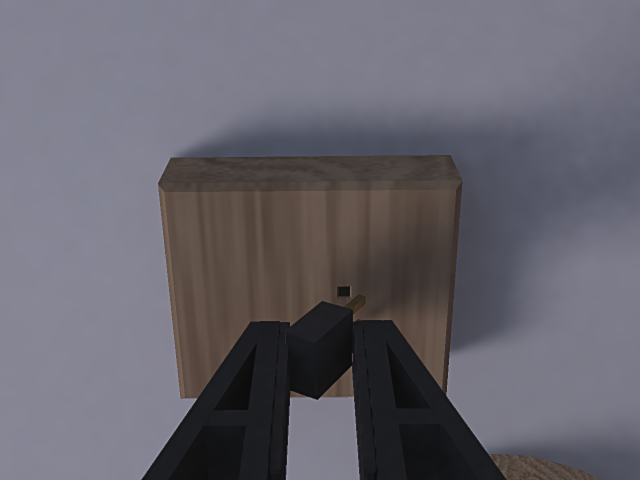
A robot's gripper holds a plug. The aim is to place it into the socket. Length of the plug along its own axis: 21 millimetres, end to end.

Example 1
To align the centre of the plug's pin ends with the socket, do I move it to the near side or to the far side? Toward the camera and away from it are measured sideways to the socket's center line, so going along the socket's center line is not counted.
Near side
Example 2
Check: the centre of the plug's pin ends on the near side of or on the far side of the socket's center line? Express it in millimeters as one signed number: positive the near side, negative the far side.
-0.8
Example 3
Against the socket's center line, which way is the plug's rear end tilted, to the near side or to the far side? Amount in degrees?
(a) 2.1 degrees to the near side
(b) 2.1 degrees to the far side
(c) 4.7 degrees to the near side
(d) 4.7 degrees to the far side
c
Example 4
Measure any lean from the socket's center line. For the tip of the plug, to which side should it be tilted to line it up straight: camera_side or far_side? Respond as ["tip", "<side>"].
["tip", "camera_side"]
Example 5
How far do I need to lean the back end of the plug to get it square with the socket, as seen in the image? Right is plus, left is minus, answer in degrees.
30.5°
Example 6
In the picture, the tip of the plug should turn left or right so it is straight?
left
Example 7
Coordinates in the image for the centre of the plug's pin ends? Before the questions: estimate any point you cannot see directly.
[361, 311]
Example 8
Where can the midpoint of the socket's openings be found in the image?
[344, 304]
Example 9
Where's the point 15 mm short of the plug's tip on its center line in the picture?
[319, 348]
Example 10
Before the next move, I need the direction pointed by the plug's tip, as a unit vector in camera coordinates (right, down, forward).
[0.51, -0.35, 0.79]
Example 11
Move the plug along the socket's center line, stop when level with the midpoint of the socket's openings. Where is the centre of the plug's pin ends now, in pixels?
[361, 306]
